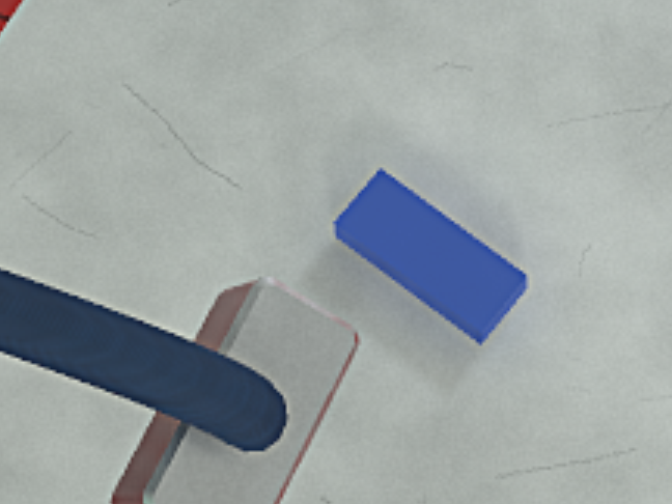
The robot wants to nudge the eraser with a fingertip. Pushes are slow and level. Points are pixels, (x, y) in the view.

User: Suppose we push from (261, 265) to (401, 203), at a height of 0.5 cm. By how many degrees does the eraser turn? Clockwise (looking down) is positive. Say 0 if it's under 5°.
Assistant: 31
